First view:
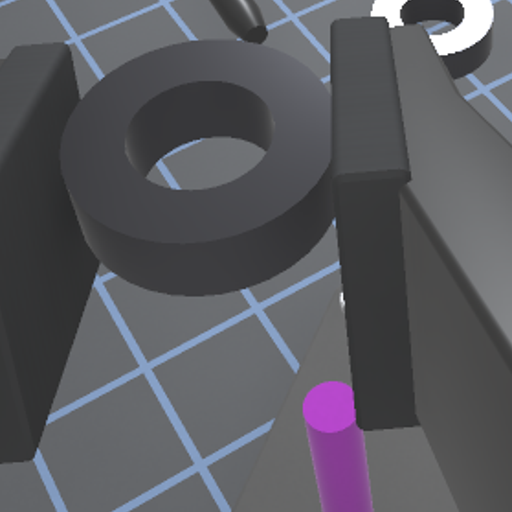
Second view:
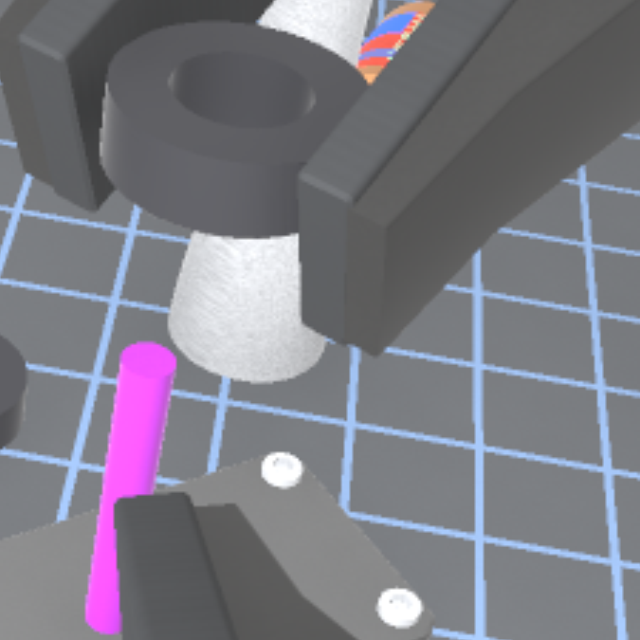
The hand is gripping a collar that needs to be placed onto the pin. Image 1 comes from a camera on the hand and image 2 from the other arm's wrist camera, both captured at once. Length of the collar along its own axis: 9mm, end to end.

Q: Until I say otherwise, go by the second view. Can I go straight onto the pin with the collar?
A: Not yet. Shift the collar 5 mm left and 10 mm away from the camera. Then slide it straight on.
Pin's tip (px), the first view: (331, 406)
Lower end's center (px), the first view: (211, 189)
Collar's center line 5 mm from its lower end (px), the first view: (205, 157)
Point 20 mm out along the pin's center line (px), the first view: (316, 315)
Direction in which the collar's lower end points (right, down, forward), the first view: [0.03, 0.69, 0.72]
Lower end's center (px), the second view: (229, 163)
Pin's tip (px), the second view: (148, 360)
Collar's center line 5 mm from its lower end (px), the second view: (236, 121)
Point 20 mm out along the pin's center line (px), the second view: (169, 228)
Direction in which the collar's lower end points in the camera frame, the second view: [-0.08, 0.66, 0.75]
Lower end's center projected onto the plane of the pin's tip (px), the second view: (181, 417)
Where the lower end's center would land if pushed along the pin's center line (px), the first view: (255, 370)
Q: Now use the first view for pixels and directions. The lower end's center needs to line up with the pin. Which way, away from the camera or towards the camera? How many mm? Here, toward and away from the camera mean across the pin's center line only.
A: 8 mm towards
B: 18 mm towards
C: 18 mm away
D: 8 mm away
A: A
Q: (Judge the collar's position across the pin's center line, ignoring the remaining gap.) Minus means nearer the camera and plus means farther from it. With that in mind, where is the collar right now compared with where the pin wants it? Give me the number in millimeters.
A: +8 mm
